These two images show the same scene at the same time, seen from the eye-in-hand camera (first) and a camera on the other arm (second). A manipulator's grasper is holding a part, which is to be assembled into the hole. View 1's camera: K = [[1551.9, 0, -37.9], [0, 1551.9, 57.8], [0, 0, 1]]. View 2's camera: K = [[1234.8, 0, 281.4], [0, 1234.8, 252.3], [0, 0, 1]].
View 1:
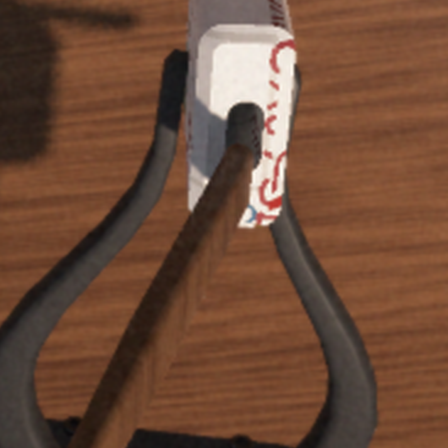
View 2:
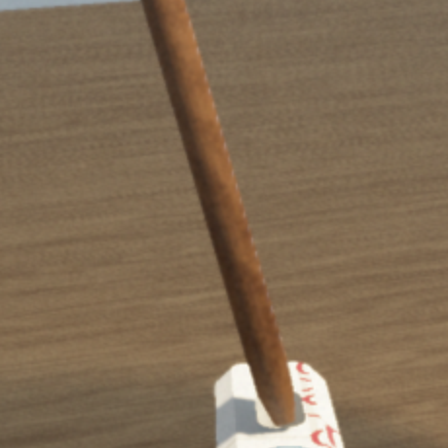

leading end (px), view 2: [283, 416]
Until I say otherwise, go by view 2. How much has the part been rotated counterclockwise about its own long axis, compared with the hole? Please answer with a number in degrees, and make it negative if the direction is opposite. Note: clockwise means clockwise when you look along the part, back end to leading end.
0
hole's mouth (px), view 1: [244, 137]
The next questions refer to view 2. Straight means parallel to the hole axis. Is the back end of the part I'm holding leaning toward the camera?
No.
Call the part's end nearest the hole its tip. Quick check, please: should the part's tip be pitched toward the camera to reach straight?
No
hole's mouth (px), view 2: [280, 407]
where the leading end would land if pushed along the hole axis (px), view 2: [283, 422]
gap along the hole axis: 1 mm
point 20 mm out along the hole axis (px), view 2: [278, 233]
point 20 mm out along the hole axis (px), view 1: [252, 210]
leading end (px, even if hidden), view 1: [243, 166]
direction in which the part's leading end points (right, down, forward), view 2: [0.27, 0.95, 0.17]
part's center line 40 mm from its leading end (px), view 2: [178, 53]
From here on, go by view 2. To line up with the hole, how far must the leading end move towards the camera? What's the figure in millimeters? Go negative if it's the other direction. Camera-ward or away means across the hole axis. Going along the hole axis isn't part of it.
-4
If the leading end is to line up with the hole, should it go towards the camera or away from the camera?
away
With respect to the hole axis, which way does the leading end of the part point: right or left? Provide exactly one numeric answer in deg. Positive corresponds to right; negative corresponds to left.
15
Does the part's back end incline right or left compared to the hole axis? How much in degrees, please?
left, 15°
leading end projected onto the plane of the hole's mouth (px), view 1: [242, 164]
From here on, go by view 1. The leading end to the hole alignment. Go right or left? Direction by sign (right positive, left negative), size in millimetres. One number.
1
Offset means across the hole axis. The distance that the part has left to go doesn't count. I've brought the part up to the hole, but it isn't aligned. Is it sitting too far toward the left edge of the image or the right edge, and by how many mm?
The left edge, 1 mm
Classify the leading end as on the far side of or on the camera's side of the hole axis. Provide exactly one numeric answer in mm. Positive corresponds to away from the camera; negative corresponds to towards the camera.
4
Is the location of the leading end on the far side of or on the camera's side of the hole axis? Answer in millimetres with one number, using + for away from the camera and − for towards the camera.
4
